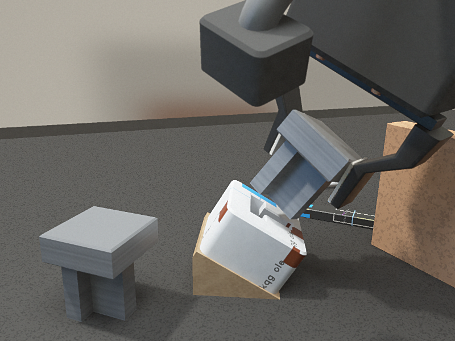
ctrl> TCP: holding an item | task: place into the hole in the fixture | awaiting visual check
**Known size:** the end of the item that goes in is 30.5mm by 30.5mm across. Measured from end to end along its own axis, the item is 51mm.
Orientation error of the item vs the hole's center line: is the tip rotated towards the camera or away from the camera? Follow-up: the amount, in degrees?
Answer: 2 degrees away
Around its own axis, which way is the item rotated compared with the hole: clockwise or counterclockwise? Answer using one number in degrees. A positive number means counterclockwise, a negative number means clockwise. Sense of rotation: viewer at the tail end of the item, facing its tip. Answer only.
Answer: -35
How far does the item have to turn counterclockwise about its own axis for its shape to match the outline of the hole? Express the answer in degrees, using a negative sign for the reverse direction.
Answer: 35
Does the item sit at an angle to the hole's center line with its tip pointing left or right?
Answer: Left
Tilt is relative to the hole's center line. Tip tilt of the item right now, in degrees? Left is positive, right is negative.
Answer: +6°
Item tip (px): (277, 201)
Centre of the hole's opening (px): (272, 214)
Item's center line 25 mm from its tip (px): (304, 171)
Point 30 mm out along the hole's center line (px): (299, 176)
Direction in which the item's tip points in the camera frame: [-0.60, 0.73, 0.33]
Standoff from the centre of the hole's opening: 1.06 cm
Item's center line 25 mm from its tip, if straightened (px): (300, 168)
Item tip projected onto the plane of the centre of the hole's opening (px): (267, 214)
